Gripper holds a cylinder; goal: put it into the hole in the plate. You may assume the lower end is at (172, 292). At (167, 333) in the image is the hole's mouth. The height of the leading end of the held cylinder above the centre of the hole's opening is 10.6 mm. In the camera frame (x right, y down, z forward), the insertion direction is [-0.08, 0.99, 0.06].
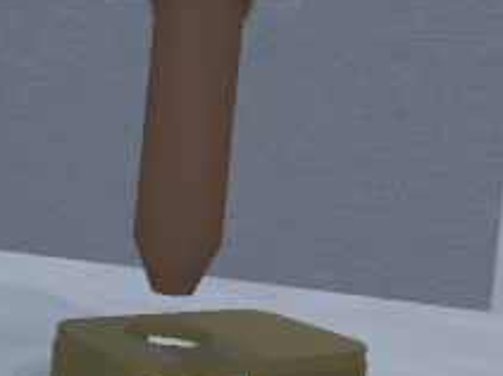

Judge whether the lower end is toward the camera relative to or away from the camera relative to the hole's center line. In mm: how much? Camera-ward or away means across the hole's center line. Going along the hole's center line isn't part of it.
Can't tell exactly from this view: probably between 1.0 mm away and 13.0 mm away. I'd look again from closer, or from another side.
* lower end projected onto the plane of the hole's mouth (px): (168, 327)
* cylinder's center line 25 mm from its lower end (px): (180, 209)
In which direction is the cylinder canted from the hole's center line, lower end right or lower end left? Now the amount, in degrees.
0°
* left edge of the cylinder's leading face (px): (151, 290)
